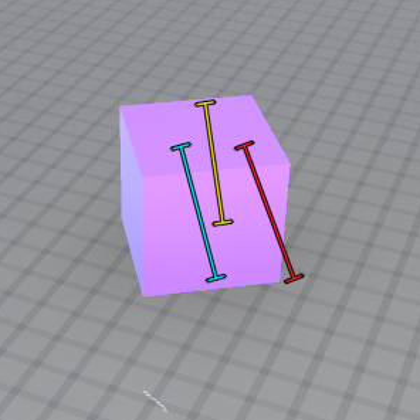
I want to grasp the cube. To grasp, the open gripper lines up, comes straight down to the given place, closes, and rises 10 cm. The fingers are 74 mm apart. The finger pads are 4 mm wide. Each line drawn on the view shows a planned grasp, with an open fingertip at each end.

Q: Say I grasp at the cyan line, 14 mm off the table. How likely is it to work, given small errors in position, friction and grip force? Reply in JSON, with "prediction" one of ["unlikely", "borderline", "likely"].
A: {"prediction": "likely"}
